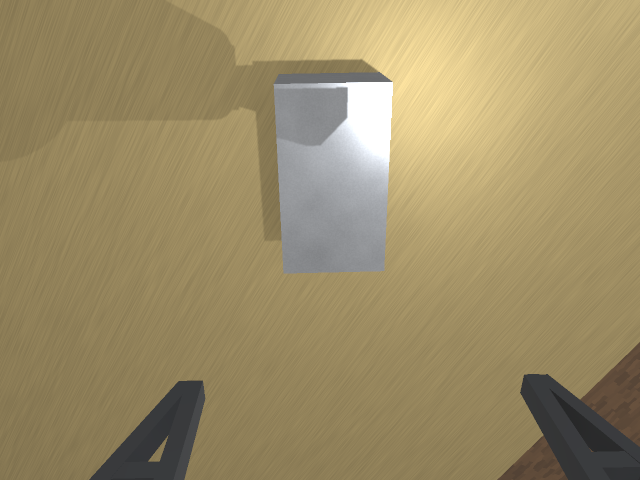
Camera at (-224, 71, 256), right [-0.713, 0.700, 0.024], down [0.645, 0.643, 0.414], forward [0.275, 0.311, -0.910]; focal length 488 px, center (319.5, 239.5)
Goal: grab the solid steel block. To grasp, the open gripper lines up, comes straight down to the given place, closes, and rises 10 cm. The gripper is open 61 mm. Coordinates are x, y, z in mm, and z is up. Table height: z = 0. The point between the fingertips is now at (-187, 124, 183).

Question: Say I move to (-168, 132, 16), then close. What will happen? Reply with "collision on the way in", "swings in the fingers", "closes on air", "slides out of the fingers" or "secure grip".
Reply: collision on the way in
